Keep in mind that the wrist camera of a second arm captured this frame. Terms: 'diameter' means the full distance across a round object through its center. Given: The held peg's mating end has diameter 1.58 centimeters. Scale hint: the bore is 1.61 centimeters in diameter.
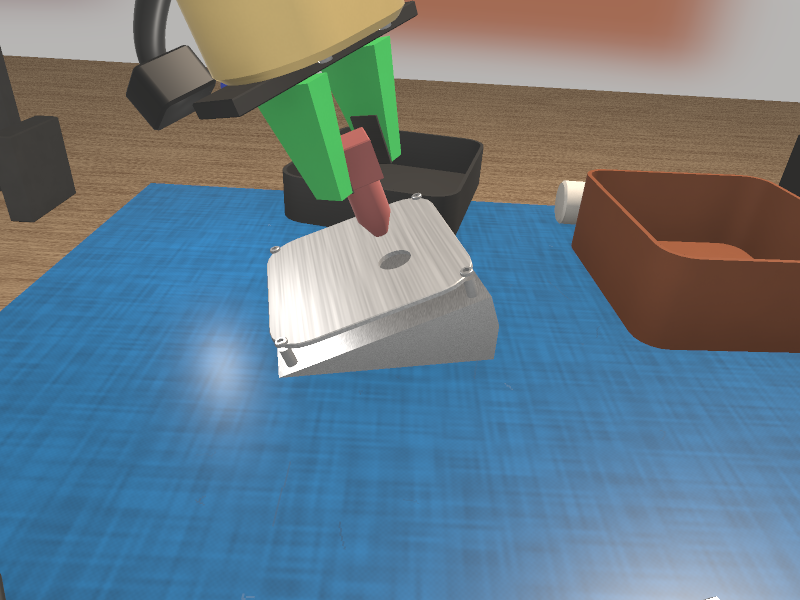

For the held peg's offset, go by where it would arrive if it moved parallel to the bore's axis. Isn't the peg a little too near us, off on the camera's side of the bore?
No
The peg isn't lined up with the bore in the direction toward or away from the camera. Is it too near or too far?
Too far
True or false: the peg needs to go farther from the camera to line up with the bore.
False
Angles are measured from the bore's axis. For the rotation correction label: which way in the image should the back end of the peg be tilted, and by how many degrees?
Right, 1.6°
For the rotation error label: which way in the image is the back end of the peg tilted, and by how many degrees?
Left, 1.6°
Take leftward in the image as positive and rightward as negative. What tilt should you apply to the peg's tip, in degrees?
1.6°
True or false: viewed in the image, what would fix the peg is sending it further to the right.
True
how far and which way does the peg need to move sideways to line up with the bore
2 mm right
